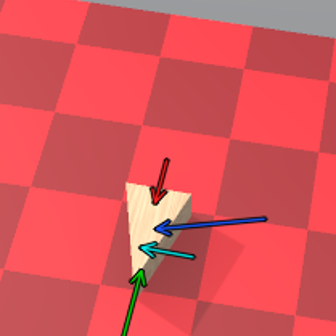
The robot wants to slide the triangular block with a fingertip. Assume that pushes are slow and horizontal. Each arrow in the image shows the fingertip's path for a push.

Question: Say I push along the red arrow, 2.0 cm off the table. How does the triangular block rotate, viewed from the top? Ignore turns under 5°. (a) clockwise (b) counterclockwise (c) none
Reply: c
